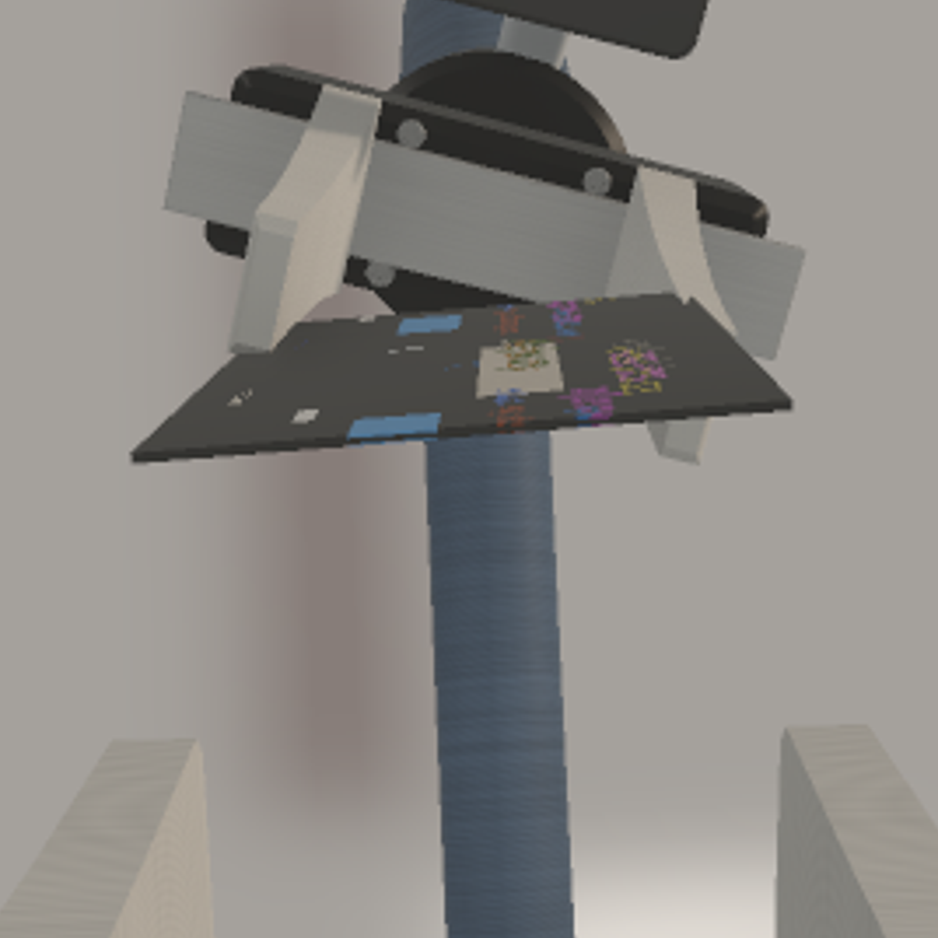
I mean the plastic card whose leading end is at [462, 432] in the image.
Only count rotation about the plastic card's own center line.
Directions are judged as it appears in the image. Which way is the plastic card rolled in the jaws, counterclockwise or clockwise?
Counterclockwise
